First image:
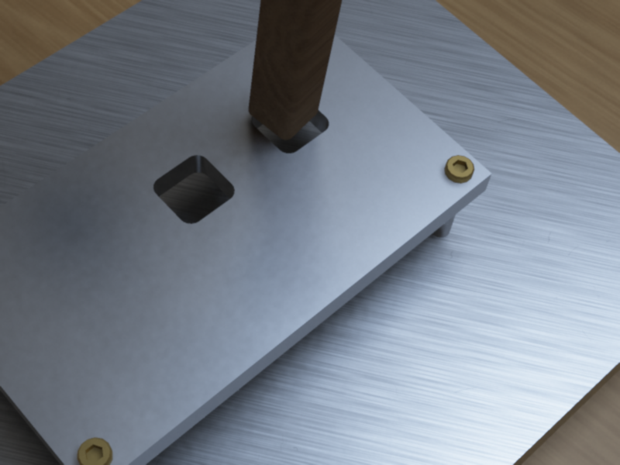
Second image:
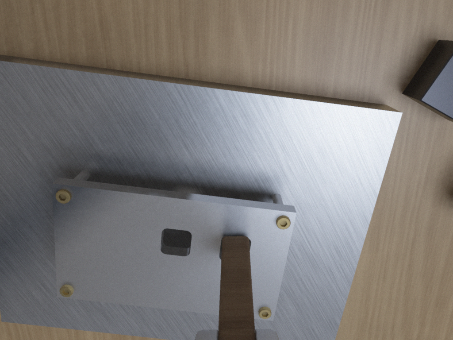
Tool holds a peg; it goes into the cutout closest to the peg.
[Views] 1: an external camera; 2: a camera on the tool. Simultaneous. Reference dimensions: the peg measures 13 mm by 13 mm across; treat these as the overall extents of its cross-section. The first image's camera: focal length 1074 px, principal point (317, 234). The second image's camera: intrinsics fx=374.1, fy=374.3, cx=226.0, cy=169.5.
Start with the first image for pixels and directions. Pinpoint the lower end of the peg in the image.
(283, 109)

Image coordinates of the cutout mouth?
(290, 121)

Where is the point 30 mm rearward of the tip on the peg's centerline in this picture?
(296, 32)

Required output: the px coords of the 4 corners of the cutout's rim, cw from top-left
(246, 118), (292, 86), (334, 124), (287, 157)

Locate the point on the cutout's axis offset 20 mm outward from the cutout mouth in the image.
(293, 68)

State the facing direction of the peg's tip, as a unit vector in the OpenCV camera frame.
[-0.12, 0.45, 0.89]

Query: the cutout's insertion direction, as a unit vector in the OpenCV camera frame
[-0.06, 0.50, 0.87]

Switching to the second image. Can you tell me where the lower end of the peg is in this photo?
(235, 247)

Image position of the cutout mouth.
(235, 249)

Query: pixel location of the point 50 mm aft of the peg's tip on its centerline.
(236, 331)

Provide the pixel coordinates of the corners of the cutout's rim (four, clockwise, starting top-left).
(222, 234), (252, 238), (247, 263), (218, 260)

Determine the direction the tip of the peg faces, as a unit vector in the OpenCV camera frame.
[0.02, -0.43, 0.90]

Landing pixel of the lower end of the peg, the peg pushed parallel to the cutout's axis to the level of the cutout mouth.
(235, 245)

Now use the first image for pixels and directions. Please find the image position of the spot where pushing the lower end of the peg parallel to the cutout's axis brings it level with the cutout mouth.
(283, 114)

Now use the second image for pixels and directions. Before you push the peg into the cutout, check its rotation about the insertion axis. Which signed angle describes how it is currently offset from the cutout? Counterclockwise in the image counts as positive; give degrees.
+8°

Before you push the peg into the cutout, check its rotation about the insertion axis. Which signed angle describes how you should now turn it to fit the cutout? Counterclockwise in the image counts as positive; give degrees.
-8°

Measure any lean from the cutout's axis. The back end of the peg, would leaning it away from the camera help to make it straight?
No

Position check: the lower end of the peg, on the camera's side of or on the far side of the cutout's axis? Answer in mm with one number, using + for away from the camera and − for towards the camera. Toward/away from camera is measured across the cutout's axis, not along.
-2.5

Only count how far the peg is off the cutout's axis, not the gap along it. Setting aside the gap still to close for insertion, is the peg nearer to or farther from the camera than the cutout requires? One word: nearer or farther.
nearer
